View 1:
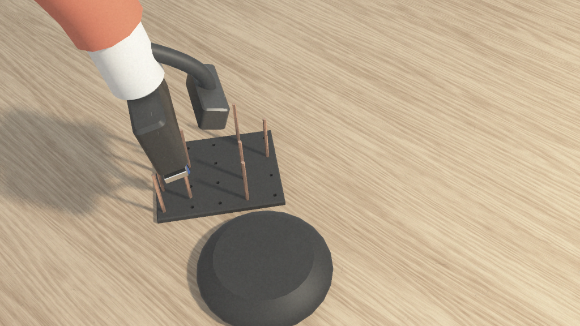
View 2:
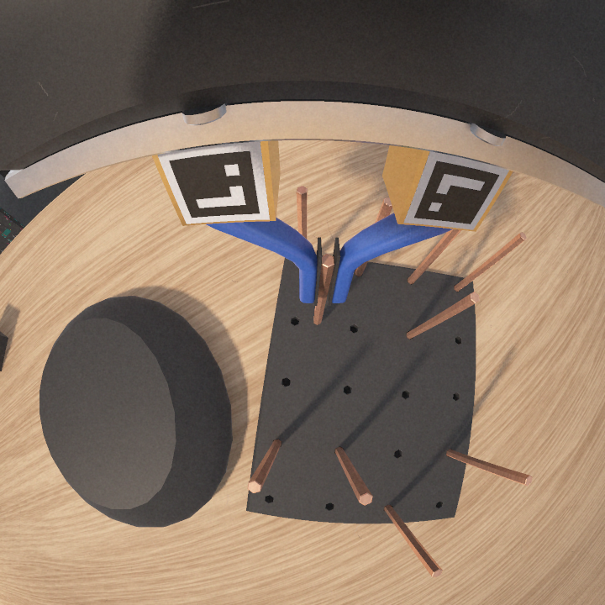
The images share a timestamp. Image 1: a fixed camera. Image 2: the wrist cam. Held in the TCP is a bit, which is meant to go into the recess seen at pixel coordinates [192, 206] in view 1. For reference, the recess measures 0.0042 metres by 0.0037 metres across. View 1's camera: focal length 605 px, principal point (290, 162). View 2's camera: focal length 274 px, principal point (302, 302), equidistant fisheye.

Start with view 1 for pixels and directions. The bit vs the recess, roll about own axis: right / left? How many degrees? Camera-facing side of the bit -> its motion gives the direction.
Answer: Can't tell exactly from this view: somewhere between 19.0° left and 11.0° right. I'd look again from closer, or from another side.
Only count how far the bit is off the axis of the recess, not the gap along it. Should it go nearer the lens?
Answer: Yes
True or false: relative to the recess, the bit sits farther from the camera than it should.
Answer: True
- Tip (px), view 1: (190, 197)
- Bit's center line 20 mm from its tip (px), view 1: (187, 184)
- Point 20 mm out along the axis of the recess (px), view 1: (189, 194)
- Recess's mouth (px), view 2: (295, 321)
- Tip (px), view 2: (317, 321)
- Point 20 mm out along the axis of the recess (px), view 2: (293, 308)
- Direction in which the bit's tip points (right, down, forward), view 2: [0.01, 0.30, 0.95]
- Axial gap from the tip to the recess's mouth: 3.5 mm
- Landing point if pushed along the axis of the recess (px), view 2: (317, 323)
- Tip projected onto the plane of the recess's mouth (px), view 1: (191, 199)
